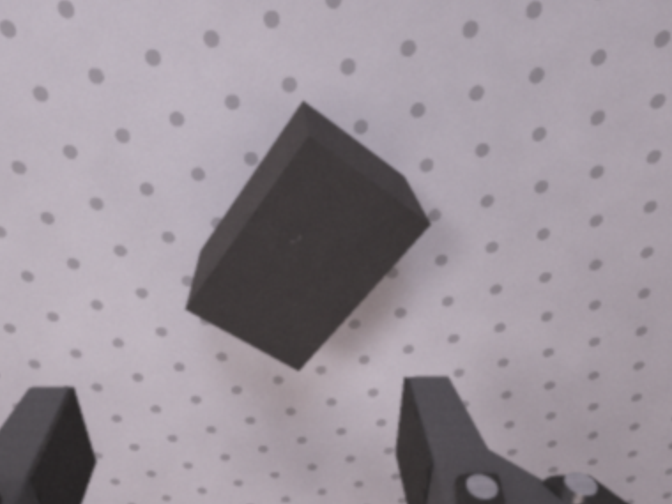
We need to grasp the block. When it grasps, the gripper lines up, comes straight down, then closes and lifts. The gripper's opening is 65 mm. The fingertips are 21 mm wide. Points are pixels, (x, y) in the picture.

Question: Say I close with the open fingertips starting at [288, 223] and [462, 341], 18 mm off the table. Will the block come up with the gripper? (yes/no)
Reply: no
